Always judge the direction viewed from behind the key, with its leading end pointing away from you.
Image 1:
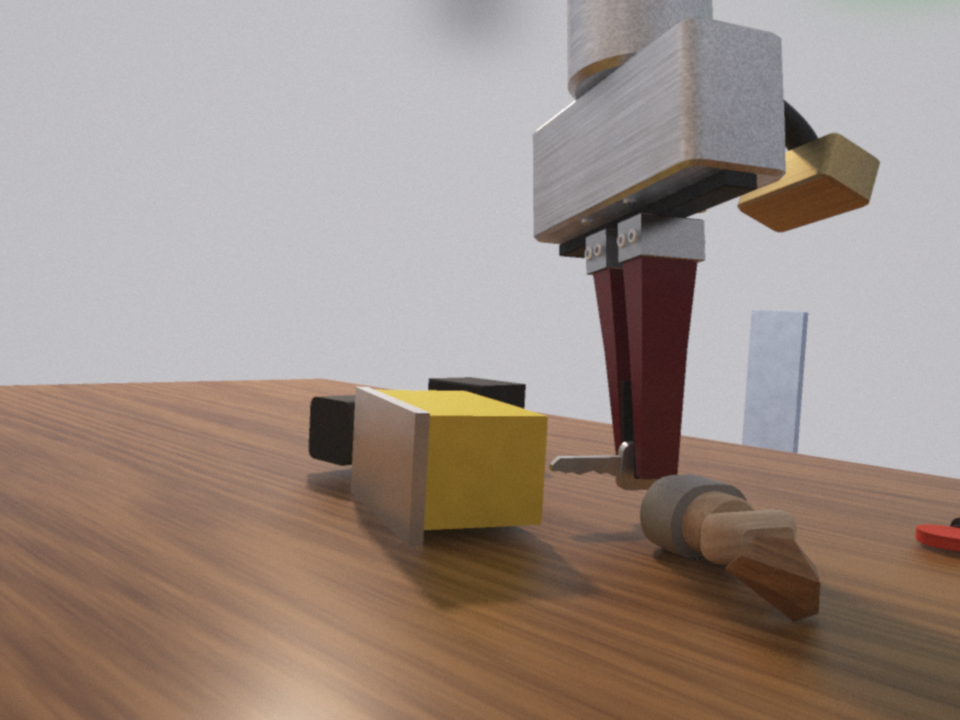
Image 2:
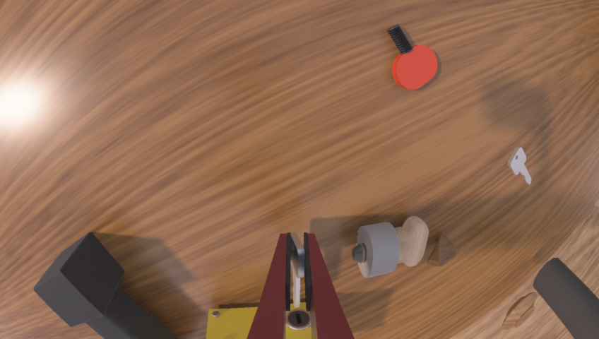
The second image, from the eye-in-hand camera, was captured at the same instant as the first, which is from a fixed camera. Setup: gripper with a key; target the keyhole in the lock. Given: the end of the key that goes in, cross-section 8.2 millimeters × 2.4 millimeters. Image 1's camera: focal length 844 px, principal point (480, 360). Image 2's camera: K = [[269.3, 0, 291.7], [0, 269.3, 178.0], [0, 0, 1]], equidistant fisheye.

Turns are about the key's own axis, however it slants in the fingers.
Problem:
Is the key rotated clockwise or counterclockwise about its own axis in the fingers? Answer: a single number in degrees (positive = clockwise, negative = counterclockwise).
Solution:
-15

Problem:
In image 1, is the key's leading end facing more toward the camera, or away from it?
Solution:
toward
